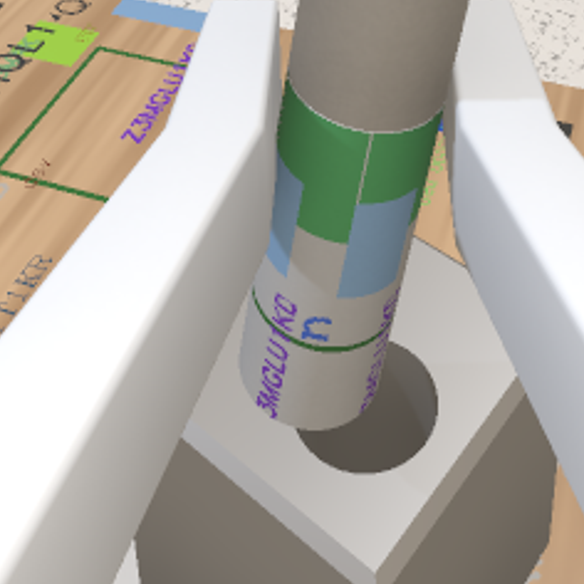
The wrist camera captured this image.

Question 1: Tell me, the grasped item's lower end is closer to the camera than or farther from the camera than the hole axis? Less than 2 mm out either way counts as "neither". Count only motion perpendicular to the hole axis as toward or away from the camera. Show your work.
Tip at [309, 364], hole at [364, 401]
Gap along the axis ≈ 12.2 mm
Pushed straight in, it lands at [311, 428]
Its miss has a component of 25.0 px closer to the camera
Scale that way ≈ 7.0 px/mm
Offset = 25.0 / 7.0 = 3.6 mm
=> Closer
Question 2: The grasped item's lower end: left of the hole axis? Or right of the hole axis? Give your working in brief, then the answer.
Tip at [309, 364], hole at [364, 401]
Gap along the axis ≈ 12.2 mm
Pushed straight in, it lands at [311, 428]
Its miss has a component of 54.0 px left
Scale that way ≈ 7.42 px/mm
Offset = 54.0 / 7.42 = 7.3 mm
=> Left
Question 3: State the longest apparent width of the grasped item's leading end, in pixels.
142 px
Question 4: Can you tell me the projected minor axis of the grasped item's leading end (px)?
125 px
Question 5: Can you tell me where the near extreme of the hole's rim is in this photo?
[367, 474]
